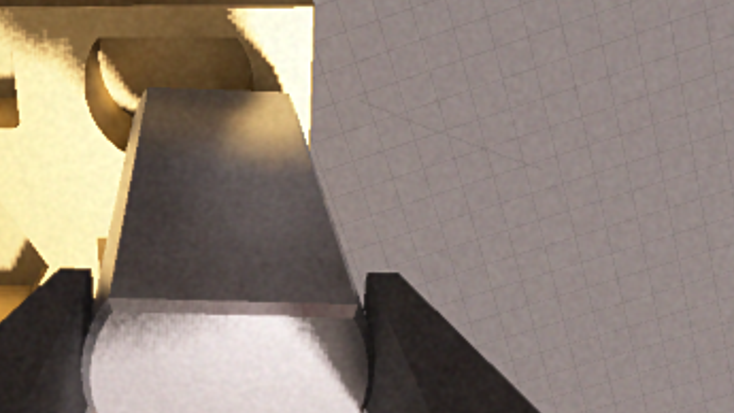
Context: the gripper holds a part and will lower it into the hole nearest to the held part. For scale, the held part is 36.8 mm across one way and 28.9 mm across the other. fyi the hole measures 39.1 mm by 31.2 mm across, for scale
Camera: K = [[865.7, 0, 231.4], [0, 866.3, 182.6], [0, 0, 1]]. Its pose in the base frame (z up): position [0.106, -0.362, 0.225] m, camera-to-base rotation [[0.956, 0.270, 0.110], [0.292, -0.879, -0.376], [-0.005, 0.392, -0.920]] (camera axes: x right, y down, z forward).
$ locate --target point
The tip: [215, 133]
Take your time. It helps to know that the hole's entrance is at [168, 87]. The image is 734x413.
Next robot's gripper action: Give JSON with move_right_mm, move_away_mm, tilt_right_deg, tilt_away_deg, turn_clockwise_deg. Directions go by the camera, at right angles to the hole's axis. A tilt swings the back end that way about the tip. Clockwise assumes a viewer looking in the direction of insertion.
{"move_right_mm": -12.0, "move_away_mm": -5.4, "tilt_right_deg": -2, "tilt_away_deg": 1, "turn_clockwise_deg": -3}
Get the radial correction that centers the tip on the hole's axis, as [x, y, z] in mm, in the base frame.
[-12.6, 3.7, 0.0]
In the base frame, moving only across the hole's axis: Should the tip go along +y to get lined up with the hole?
Yes
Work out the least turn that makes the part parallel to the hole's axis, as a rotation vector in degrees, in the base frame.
[1, -2, 0]
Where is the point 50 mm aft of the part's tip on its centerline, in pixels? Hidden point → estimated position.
[221, 233]
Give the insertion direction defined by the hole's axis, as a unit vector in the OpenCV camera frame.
[0.00, -0.39, 0.92]
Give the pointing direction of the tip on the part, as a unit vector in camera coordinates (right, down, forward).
[-0.04, -0.39, 0.92]
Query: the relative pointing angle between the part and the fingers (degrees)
8°
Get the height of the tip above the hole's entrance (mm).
11.2 mm
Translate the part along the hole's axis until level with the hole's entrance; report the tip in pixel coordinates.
[217, 117]
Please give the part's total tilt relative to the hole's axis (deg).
2°
